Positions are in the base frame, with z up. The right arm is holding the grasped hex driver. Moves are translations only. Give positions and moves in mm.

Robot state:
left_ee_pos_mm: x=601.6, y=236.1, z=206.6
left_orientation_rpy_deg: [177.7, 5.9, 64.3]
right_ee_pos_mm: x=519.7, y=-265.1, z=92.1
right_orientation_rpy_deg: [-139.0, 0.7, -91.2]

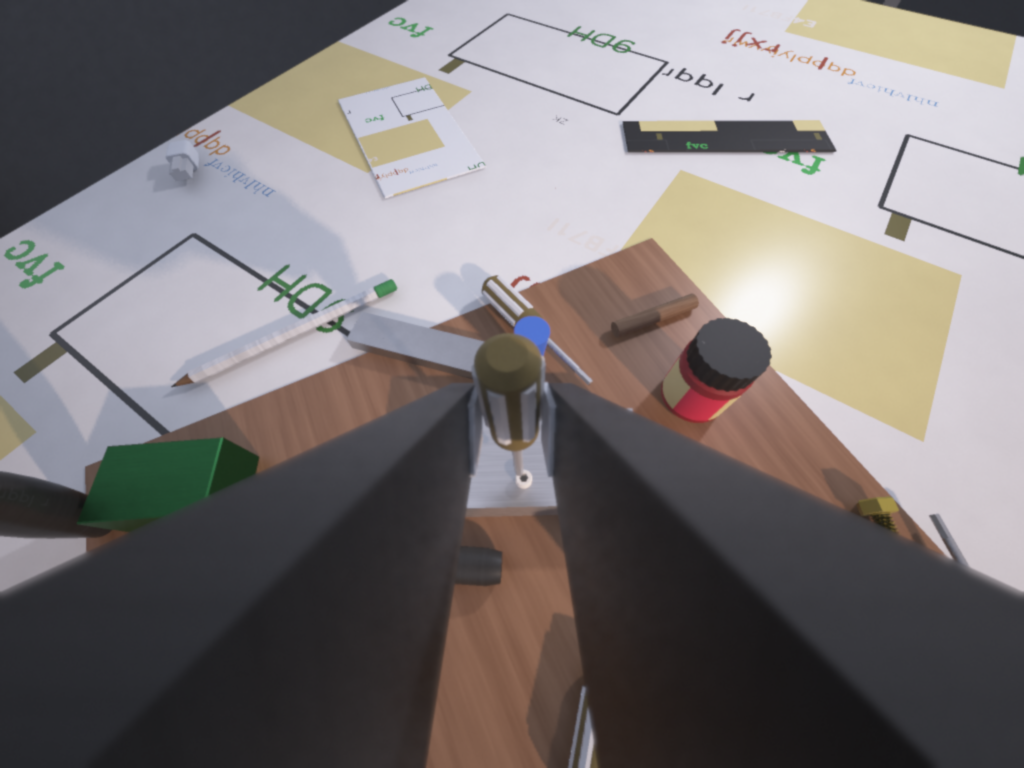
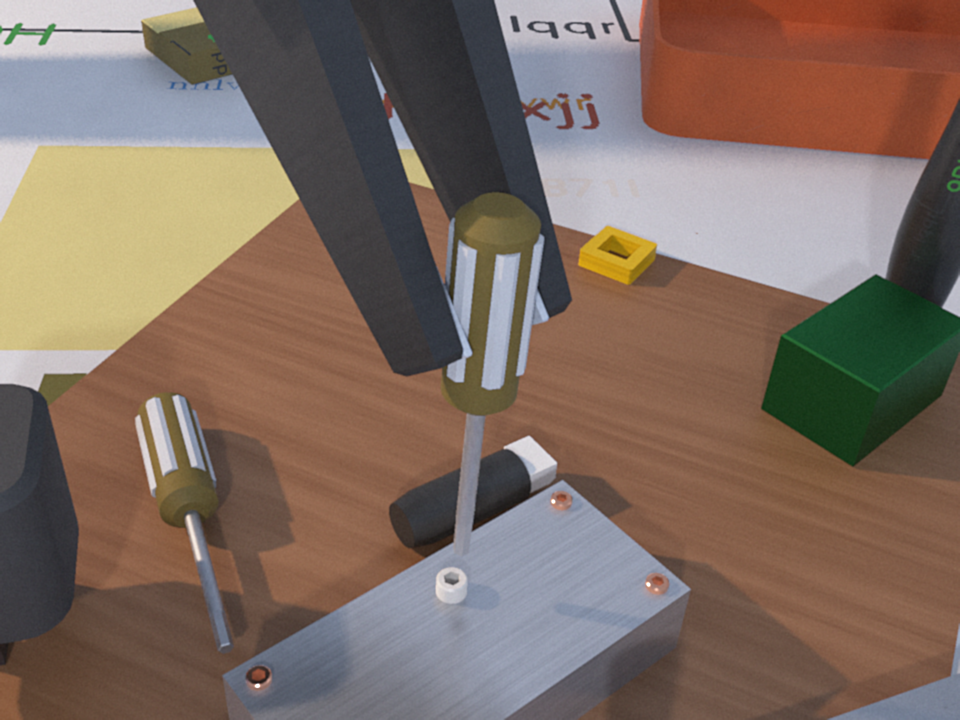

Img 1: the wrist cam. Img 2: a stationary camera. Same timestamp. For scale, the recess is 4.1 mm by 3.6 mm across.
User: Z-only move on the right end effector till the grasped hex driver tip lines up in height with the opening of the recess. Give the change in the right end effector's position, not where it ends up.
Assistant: x=0.0, y=0.0, z=-8.1

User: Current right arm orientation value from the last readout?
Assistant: [-139.0, 0.7, -91.2]
